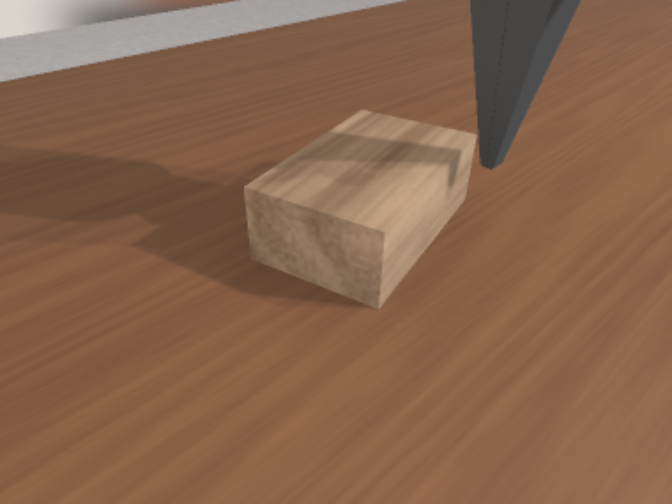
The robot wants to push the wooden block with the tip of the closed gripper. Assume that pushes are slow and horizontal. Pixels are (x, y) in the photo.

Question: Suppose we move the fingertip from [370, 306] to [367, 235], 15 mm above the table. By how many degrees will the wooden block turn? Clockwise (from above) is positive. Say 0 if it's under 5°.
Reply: 0

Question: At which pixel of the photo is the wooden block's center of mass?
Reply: [368, 193]
